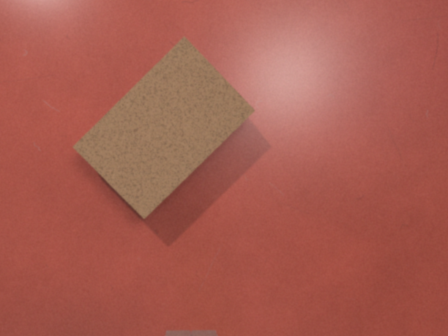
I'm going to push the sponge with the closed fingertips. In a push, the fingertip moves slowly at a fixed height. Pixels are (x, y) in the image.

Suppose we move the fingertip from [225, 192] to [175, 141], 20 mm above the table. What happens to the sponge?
It slides along with almost no turn.
